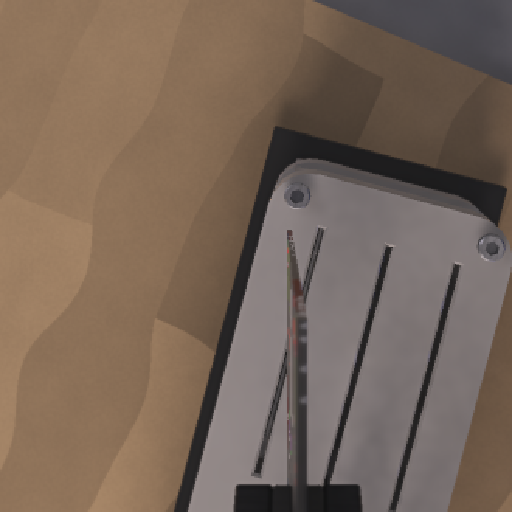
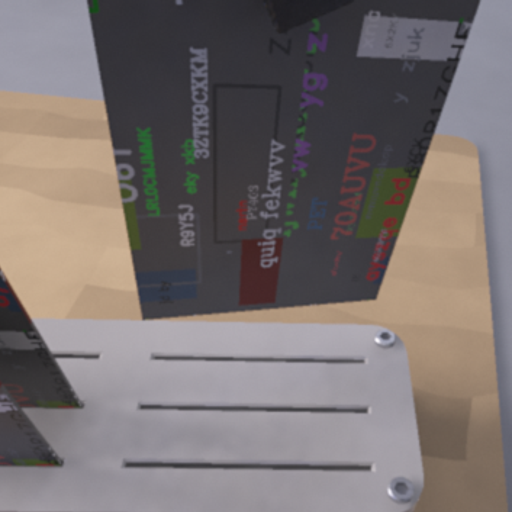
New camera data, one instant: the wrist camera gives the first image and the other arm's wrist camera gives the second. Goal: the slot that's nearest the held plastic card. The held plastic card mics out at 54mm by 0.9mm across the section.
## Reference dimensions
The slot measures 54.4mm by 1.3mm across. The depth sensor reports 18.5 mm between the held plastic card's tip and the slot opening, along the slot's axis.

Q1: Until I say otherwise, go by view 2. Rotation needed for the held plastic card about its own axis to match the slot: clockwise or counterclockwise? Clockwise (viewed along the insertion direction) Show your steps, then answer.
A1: Across its tip, its midline runs from (149, 318) to (370, 299)
Matched to the slot, that would run from (151, 296) to (375, 320)
So it's rolled about 15° counterclockwise
Answer: Clockwise
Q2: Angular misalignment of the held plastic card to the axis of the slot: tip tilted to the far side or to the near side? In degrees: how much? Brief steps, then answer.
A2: If it were straight, the held plastic card would be seen about 44° from end-on
It's seen about 42° from end-on
Its tail end leans 44 - 42 = 2° to the near side, so its tip points to the far side
Answer: 2° to the far side
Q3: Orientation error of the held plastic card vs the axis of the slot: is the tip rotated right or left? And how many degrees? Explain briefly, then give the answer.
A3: Tip at (266, 308)
50 mm back along its center line: (289, 90)
If it were straight, that would be at (248, 84)
The difference has a component of 40.0 px right
At about 6.51 px/mm, that's 40.0 / 6.51 = 6.1 mm
Its tail end leans asin(6.1 / 50) = 7° that way, so its tip points left
Answer: 7° left
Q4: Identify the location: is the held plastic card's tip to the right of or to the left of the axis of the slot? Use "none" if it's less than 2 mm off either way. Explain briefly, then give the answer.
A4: Tip at (266, 308), slot at (259, 358)
Gap along the axis ≈ 18.5 mm
Pushed straight in, it lands at (269, 358)
Its miss has a component of 10.4 px right
Scale that way ≈ 3.92 px/mm
Offset = 10.4 / 3.92 = 2.7 mm
Answer: Right
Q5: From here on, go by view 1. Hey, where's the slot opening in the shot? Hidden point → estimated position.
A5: (289, 351)
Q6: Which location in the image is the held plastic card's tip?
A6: (289, 373)
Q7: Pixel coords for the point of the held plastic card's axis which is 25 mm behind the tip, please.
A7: (291, 416)
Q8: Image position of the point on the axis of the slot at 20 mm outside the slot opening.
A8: (285, 390)
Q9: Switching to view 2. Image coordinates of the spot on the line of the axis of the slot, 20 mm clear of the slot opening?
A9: (253, 303)
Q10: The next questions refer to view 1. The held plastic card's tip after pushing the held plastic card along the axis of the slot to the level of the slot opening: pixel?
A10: (292, 339)
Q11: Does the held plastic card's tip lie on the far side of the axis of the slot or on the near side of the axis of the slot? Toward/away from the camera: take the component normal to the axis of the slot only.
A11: Near side
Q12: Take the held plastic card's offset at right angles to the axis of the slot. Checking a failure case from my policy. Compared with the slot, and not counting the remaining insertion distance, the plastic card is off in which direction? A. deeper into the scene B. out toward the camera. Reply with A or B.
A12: B
